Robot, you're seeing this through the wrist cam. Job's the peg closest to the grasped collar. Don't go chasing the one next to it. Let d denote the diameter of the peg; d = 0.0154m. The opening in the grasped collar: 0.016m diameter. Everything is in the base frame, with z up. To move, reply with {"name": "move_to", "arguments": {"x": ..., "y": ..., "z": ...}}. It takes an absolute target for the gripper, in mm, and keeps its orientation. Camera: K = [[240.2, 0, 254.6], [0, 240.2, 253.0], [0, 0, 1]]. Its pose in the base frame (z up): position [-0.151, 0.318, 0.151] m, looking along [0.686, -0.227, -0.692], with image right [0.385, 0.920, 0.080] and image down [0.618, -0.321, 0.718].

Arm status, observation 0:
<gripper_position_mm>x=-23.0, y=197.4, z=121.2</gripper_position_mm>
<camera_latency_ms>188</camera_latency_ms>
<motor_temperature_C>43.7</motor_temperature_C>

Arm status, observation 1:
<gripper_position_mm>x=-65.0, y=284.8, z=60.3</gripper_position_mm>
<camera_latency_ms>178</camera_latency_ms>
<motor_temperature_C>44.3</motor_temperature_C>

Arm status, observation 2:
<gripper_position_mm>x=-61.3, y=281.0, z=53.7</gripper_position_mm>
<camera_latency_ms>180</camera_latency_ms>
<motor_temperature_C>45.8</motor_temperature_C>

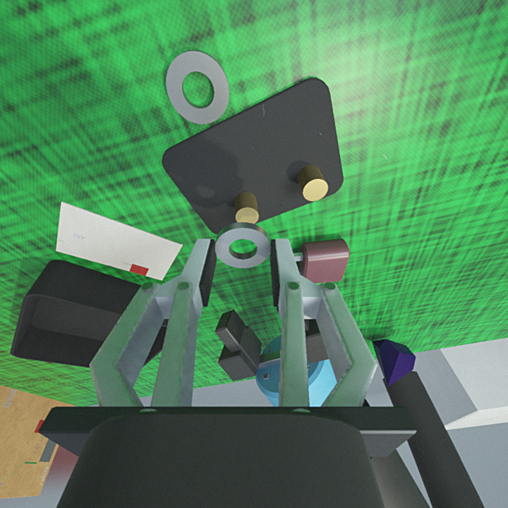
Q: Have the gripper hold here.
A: {"name": "move_to", "arguments": {"x": -61.3, "y": 281.0, "z": 53.7}}
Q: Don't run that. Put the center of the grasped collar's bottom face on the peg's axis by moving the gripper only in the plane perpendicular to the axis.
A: {"name": "move_to", "arguments": {"x": -56.8, "y": 283.3, "z": 53.7}}
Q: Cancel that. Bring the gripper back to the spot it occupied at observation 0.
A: {"name": "move_to", "arguments": {"x": -23.0, "y": 197.4, "z": 121.2}}
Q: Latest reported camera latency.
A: 180 ms
